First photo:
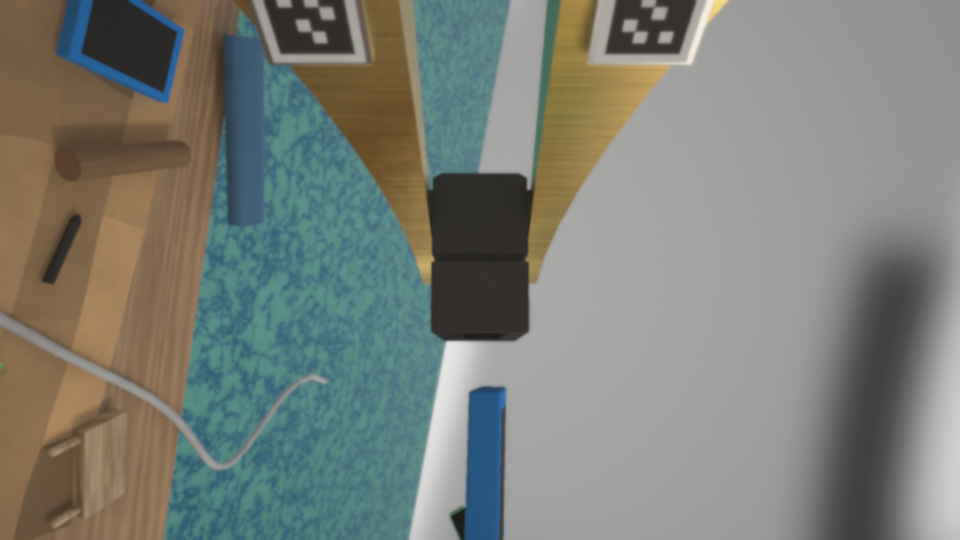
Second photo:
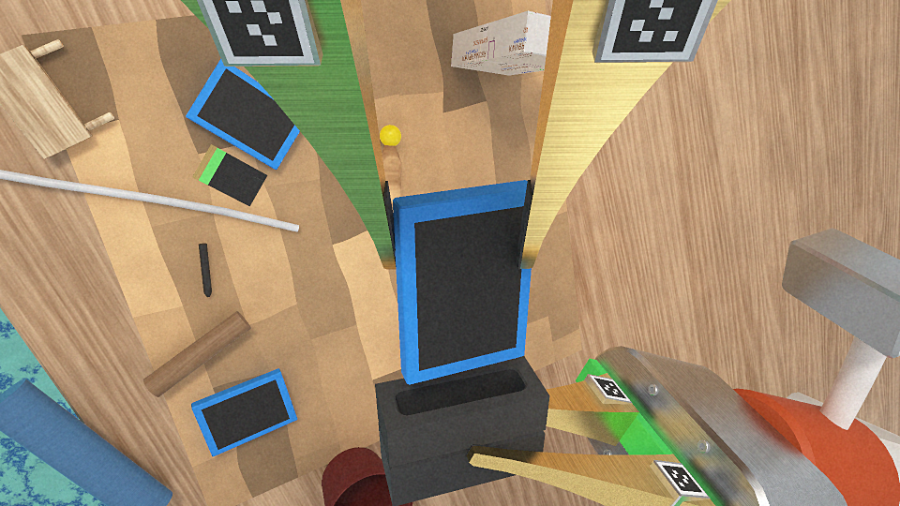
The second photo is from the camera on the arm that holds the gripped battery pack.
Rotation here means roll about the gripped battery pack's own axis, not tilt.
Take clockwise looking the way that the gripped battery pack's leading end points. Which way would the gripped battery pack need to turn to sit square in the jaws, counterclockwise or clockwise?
Clockwise
